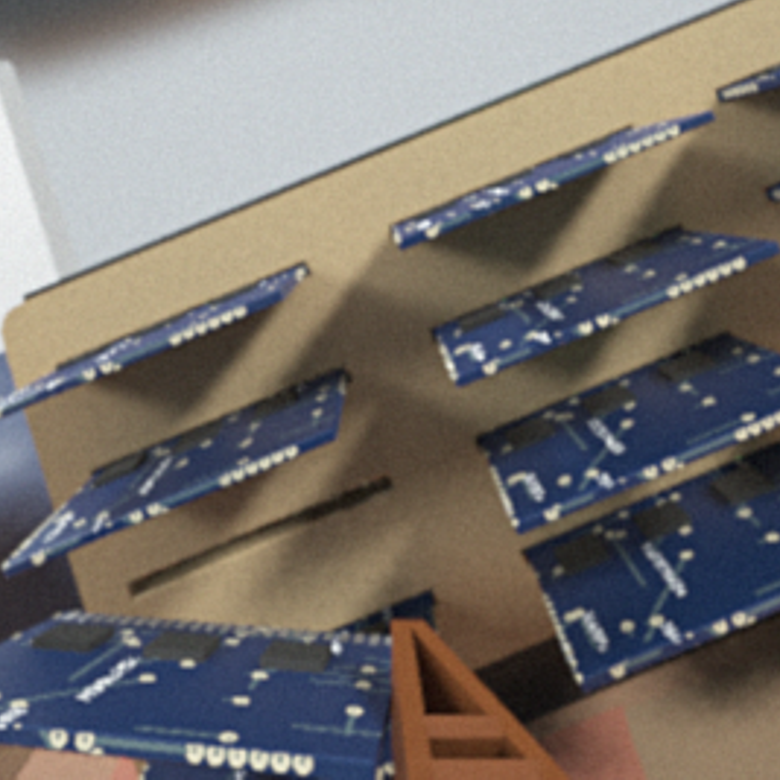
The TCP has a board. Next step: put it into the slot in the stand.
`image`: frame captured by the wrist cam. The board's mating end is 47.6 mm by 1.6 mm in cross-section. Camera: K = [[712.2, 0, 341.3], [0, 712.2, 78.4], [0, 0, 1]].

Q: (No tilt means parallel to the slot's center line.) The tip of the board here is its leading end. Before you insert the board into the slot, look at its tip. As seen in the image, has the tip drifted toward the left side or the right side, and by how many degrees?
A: The right side, 10 degrees
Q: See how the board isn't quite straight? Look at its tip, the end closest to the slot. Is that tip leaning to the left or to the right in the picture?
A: Right
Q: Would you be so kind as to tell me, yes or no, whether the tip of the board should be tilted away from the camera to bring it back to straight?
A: No
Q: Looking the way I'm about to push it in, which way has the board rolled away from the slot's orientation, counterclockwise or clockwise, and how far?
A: Clockwise, 23°.
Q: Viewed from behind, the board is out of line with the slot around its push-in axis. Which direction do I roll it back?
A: Counterclockwise
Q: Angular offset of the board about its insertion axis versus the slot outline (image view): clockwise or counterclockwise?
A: clockwise
